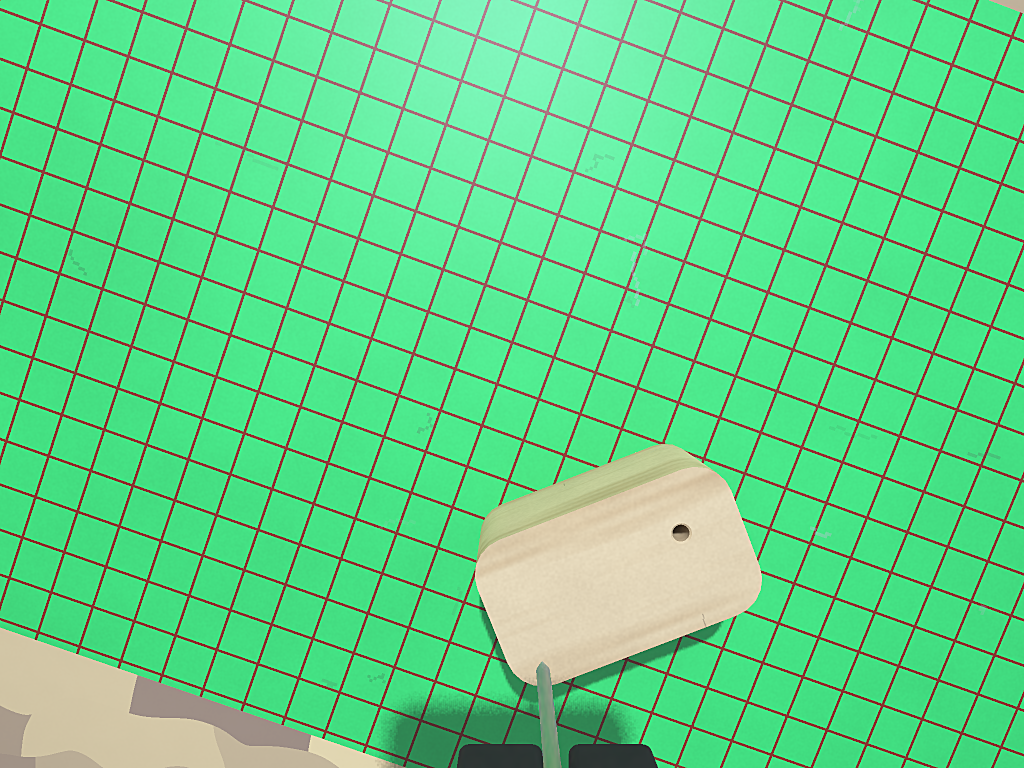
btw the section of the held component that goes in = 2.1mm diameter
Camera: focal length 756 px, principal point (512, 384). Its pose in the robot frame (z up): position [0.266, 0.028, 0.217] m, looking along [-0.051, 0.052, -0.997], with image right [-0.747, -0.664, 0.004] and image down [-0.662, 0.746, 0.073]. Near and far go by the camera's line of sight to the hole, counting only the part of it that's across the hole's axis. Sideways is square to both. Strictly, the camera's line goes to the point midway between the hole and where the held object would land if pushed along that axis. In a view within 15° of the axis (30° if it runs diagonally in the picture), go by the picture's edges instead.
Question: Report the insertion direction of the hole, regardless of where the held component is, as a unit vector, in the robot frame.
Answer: [0.00, 0.00, -1.00]

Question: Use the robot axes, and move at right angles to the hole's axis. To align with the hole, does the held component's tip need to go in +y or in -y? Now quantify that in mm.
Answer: -y, 28 mm

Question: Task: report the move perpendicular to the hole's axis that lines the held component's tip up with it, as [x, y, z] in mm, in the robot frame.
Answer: [-12.1, -28.0, 0.0]

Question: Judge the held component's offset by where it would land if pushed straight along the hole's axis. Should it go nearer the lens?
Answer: Yes

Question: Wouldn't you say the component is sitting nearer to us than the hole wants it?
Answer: No

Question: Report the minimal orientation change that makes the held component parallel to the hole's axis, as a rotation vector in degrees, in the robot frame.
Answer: [0, 0, 0]

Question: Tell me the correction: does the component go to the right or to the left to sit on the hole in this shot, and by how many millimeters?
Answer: To the right, 30 millimeters

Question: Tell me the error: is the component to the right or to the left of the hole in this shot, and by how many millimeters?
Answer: To the left, 30 millimeters

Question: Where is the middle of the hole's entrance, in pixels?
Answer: (681, 533)

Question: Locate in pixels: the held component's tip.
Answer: (542, 662)

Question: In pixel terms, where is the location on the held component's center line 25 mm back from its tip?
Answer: (550, 751)

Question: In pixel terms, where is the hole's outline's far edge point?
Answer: (684, 541)

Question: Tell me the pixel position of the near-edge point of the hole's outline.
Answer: (678, 525)

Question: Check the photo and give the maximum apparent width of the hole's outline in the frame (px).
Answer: 17 px

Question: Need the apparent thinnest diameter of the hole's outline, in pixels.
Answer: 17 px

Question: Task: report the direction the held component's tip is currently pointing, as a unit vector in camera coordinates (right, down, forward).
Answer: [0.00, -0.07, 1.00]

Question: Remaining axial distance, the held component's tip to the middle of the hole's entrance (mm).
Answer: 27 mm

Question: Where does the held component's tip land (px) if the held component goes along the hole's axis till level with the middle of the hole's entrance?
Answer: (536, 599)

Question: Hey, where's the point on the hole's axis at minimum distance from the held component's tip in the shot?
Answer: (721, 581)

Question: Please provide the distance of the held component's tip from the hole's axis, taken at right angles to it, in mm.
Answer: 30 mm
